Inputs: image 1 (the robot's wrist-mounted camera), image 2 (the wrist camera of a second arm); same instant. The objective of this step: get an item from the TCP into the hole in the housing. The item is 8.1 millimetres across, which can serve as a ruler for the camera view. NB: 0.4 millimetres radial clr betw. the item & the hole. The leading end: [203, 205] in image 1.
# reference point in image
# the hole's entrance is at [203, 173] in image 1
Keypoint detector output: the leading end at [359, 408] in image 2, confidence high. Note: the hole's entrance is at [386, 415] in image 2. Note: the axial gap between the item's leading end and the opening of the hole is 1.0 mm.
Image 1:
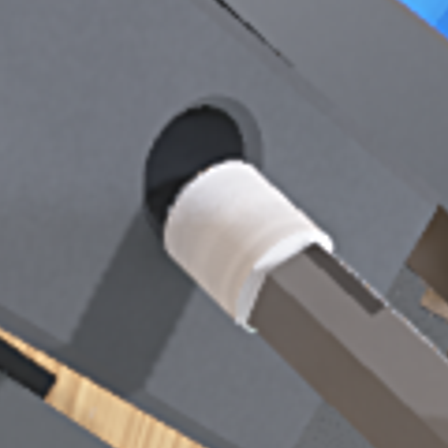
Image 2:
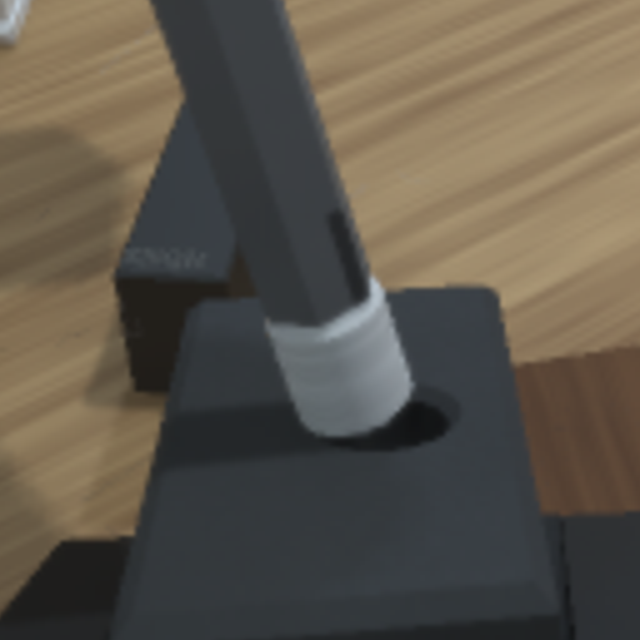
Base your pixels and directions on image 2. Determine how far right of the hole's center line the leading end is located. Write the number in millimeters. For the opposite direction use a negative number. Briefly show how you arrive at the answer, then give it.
Leading end at [359, 408], hole at [386, 415]
Gap along the axis ≈ 1.0 mm
Pushed straight in, it lands at [359, 421]
Its miss has a component of 26.5 px left
Scale that way ≈ 14.37 px/mm
Offset = 26.5 / 14.37 = 1.8 mm
=> -1.8
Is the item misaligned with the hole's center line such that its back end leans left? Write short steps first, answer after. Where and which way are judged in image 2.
Leading end at [359, 408]
20 mm back along its center line: [276, 170]
If it were straight, that would be at [343, 139]
The difference has a component of 66.8 px left
At about 15.54 px/mm, that's 66.8 / 15.54 = 4.3 mm
Its back end leans asin(4.3 / 20) = 12° that way, so its leading end points right
=> Yes
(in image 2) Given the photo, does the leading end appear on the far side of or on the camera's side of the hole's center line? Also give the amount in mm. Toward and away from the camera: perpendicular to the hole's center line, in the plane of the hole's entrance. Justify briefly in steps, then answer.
Image 2: leading end at [359, 408], hole at [386, 415]
Image 1: leading end at [203, 205], hole at [203, 173]
Let g be the gap along the axis, d the offset away from image 2's camera, and s the offset to the right in image 2
s ≈ -1.8 mm
In image 2 it looks 0.6 mm out along the axis: 0.89 g + 0.45 d = 0.6
In image 1 it looks 0.9 mm out along the axis: 0.69 g - 0.72 d + 0.08 s = 0.9
Solving: g = 0.9 mm, d = -0.5 mm
=> Camera's side, 0.5 mm
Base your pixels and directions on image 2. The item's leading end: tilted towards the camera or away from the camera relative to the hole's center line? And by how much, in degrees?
Away, 10°
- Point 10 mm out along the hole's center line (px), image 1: [299, 220]
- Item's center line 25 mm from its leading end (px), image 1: [441, 430]
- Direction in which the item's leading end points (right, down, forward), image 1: [-0.61, -0.66, 0.44]
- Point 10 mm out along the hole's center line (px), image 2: [379, 285]
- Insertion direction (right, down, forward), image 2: [0.01, 0.95, 0.30]
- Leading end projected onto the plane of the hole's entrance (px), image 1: [194, 200]
